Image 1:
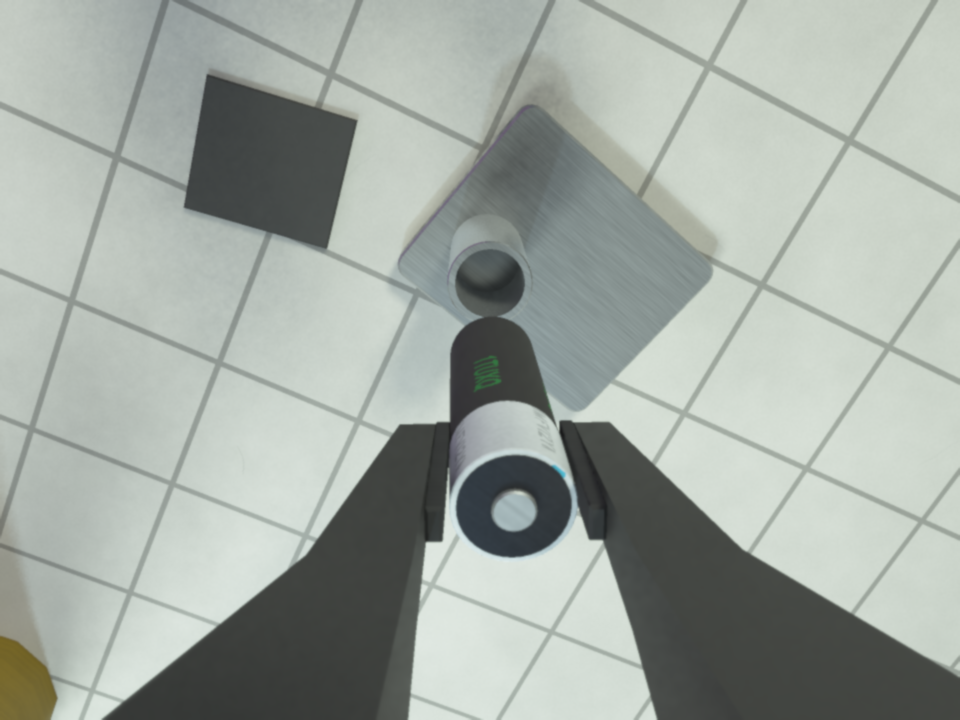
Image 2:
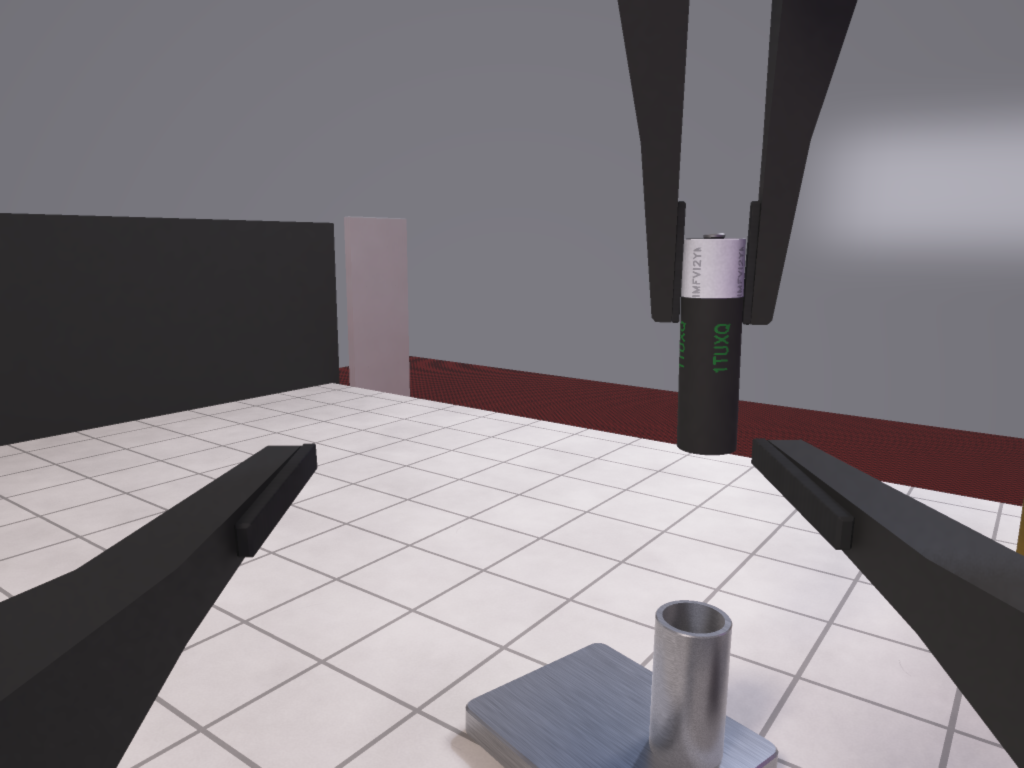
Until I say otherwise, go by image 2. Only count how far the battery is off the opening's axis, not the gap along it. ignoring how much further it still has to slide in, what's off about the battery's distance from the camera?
it's too far

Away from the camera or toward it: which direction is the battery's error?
Away from the camera.

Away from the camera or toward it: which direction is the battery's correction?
Toward the camera.

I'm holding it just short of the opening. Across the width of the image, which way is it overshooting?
To the right.

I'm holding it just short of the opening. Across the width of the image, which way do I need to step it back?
To the left.

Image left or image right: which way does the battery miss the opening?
Image right
